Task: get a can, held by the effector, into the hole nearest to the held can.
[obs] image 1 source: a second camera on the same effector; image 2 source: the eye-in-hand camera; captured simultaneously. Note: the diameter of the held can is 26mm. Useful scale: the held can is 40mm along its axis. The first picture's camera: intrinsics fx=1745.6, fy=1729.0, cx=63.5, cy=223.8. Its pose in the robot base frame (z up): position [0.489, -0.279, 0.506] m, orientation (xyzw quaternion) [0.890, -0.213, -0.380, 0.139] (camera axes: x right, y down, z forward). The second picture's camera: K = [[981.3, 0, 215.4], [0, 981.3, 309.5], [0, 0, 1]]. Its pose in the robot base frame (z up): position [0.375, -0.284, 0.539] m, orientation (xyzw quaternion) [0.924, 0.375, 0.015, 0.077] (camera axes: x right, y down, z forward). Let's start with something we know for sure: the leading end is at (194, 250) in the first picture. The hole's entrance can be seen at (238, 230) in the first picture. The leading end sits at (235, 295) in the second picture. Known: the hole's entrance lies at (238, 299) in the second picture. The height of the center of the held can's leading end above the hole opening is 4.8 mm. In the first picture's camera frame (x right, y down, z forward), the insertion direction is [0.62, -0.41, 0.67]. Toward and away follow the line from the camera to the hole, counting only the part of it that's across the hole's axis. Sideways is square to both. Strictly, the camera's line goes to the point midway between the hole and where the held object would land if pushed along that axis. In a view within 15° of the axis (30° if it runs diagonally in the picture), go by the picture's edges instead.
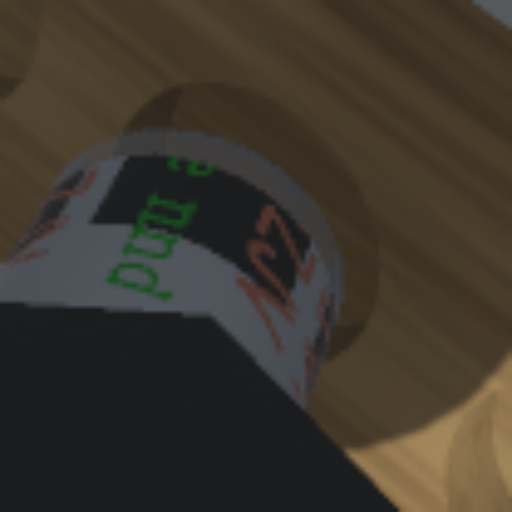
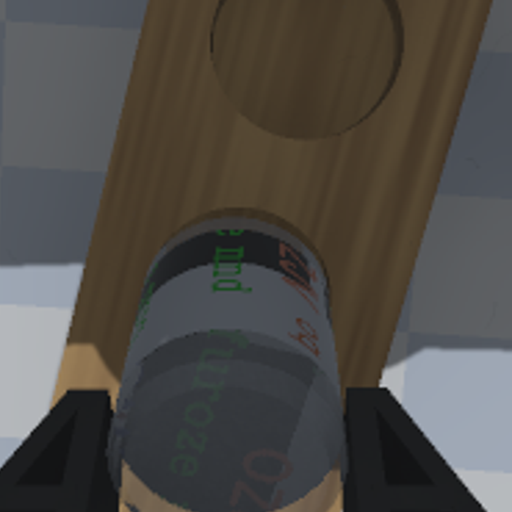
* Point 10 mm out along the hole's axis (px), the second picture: (237, 310)
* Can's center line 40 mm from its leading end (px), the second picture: (226, 471)
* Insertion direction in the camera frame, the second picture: [0.03, -0.15, 0.99]
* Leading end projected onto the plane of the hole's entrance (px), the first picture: (225, 227)
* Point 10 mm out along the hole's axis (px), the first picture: (171, 280)

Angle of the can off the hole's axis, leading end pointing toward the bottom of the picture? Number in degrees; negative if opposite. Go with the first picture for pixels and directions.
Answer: -17

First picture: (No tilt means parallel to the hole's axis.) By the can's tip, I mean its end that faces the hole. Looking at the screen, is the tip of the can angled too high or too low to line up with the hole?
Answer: Too high
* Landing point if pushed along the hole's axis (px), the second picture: (235, 291)

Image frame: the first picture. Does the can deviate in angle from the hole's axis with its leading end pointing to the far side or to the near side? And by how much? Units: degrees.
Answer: Far side, 10 degrees
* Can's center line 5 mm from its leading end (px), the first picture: (178, 283)
